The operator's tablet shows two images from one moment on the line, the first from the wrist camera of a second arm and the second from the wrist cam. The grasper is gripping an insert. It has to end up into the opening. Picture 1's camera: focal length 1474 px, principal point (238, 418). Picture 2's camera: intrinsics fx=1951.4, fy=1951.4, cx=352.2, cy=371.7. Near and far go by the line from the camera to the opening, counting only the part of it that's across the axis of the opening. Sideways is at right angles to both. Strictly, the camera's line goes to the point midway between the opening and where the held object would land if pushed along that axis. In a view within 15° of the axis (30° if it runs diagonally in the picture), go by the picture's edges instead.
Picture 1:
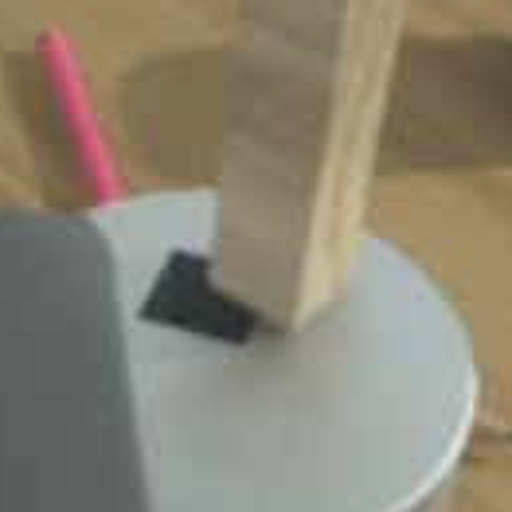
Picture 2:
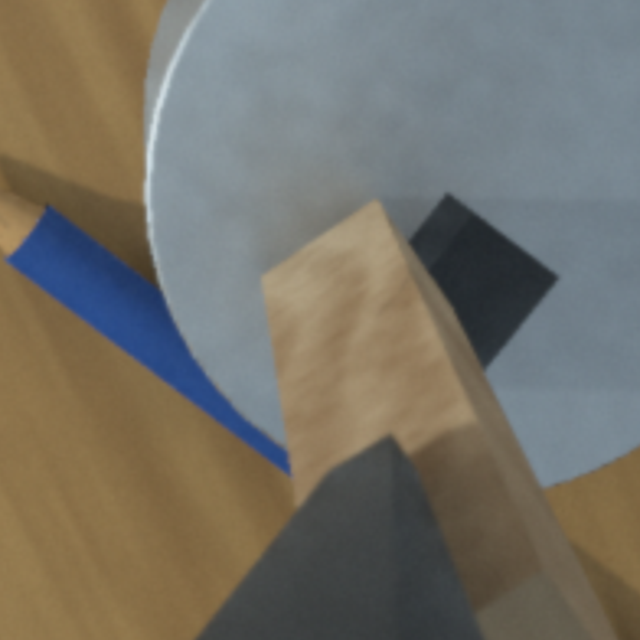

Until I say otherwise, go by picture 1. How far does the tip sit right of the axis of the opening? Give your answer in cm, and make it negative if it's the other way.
0.94
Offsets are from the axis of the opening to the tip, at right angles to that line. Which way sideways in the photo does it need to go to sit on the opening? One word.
left
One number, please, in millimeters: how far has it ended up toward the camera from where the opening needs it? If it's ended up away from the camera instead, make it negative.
-3.9 mm
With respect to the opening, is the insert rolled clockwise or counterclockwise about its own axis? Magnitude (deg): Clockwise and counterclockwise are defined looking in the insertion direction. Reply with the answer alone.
18° clockwise
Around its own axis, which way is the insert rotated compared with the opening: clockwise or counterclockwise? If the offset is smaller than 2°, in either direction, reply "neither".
clockwise
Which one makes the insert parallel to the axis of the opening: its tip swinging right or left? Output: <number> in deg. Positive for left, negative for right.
-1
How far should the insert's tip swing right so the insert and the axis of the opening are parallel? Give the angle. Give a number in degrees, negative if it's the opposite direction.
1
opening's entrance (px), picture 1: (207, 296)
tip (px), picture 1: (280, 281)
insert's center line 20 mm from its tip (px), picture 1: (298, 161)
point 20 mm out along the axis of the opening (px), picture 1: (216, 175)
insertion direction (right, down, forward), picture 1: [-0.07, 0.67, 0.74]
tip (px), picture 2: (357, 293)
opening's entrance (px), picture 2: (458, 292)
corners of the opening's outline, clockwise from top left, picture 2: (447, 191), (560, 277), (469, 390), (356, 307)
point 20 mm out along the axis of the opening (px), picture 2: (493, 350)
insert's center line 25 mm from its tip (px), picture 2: (382, 367)
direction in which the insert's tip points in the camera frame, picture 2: [-0.08, -0.30, 0.95]
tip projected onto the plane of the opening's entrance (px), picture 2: (357, 292)
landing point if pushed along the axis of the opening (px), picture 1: (279, 283)
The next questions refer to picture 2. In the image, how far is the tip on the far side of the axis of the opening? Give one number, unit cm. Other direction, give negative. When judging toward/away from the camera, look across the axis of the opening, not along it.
-0.48
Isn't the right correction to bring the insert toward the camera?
No
